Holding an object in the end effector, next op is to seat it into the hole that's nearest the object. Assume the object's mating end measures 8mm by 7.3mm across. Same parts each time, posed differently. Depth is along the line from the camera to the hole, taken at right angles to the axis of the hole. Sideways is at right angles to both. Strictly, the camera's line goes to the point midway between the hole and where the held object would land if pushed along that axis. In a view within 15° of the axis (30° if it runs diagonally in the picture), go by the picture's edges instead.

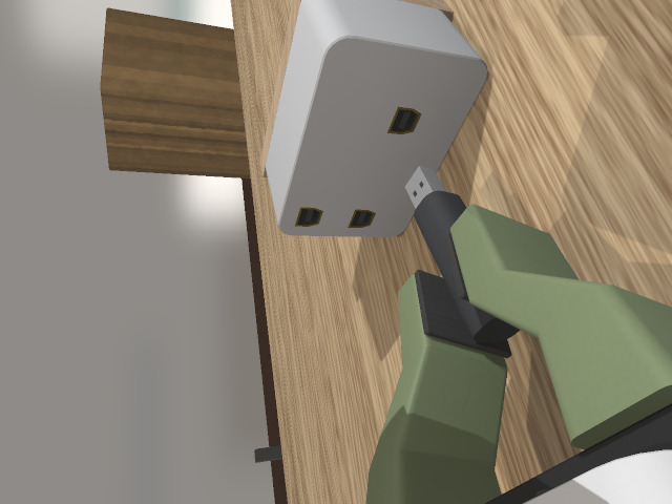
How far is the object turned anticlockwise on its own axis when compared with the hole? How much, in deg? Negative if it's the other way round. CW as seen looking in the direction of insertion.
-9.2
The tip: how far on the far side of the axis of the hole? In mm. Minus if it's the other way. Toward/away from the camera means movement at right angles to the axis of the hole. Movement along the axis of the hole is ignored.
-3.7

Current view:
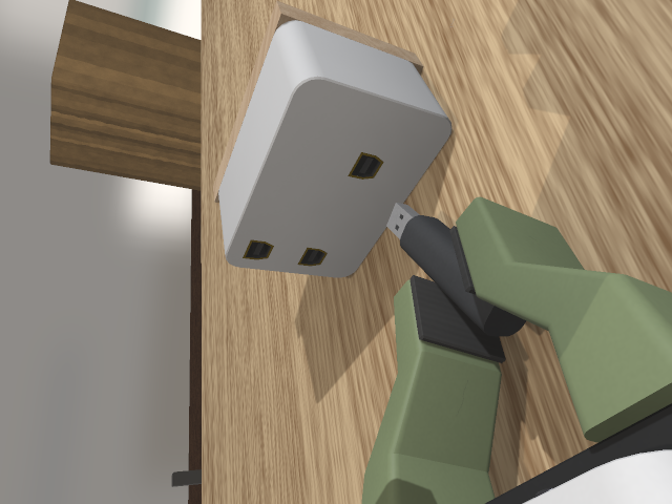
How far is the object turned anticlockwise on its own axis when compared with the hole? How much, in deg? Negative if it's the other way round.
0.0
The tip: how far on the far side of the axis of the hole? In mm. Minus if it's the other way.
3.9

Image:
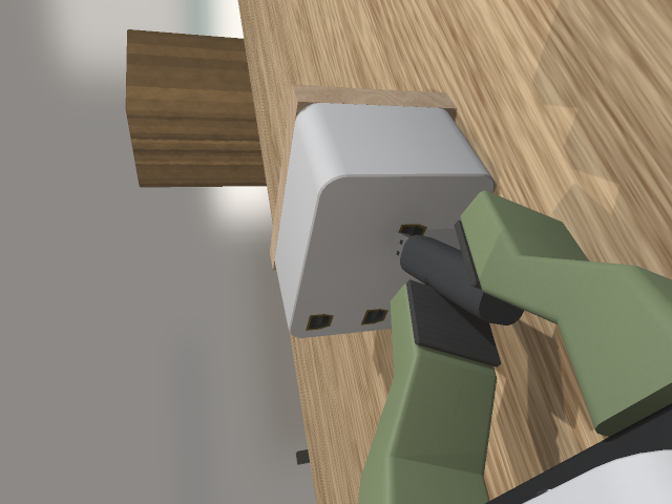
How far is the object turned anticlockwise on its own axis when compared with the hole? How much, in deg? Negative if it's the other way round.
-14.1

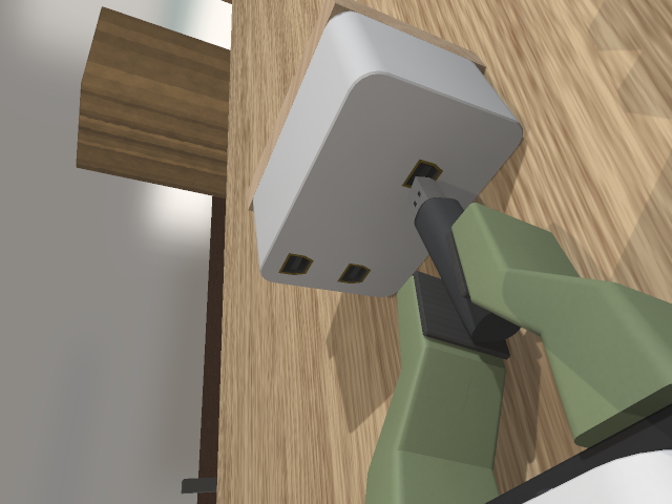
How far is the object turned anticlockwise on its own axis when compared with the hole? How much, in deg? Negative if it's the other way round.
11.2
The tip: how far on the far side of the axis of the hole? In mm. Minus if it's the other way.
2.8

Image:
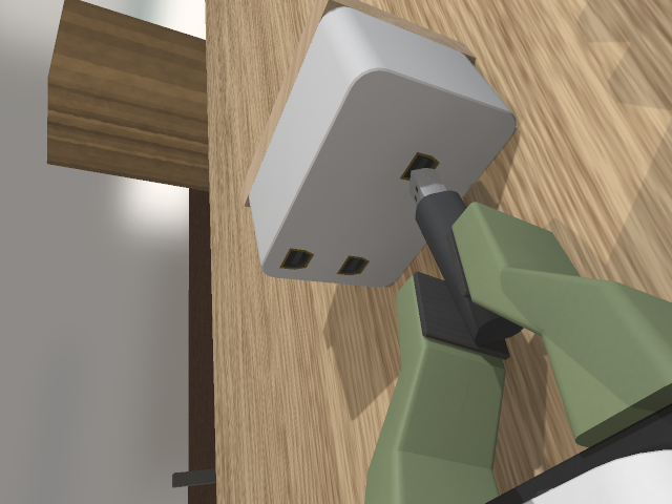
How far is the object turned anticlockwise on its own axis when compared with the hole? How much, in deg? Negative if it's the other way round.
27.6
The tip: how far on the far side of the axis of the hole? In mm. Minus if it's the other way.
-1.8

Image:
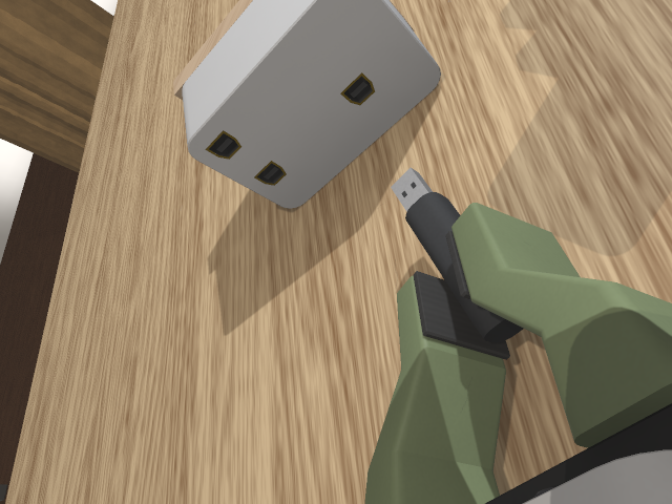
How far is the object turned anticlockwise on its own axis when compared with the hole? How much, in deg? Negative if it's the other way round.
3.5
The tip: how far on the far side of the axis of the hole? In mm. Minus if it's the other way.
1.2

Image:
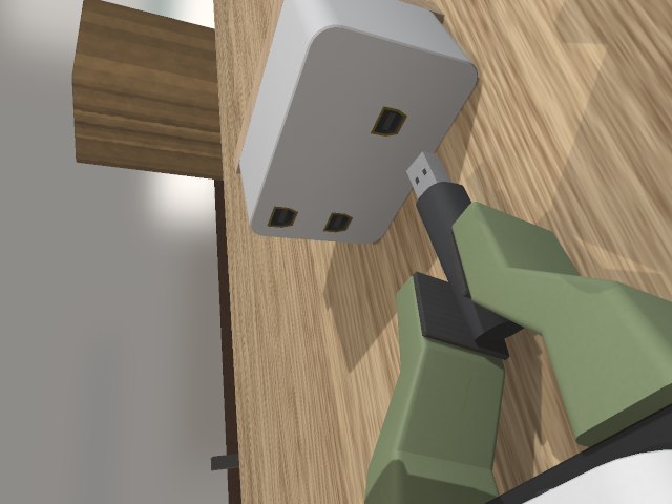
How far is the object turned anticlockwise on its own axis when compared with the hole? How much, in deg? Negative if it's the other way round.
-4.3
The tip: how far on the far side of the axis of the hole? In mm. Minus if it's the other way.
-2.4

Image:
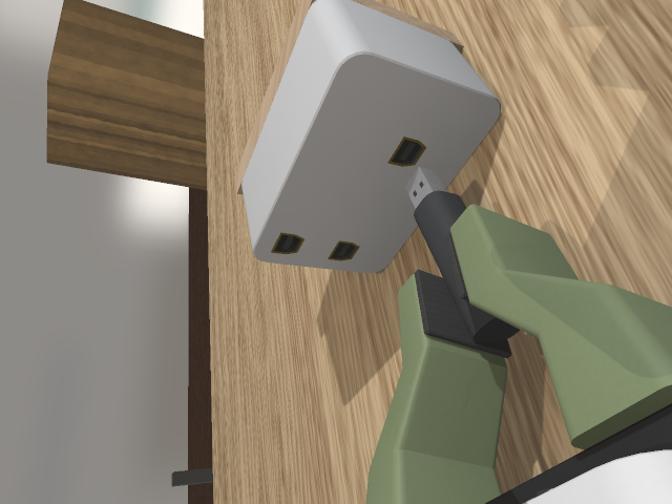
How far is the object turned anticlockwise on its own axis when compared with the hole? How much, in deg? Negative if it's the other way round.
0.0
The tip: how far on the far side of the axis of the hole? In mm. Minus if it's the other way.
0.0
